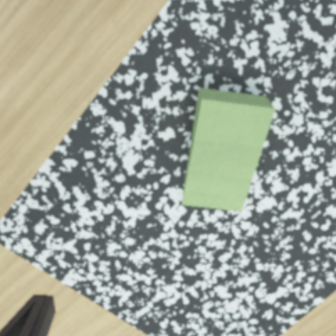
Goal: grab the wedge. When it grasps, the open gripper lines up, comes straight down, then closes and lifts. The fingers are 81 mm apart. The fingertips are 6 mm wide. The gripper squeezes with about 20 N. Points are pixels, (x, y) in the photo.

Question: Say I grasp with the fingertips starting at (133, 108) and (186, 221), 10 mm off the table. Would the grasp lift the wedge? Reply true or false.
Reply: false
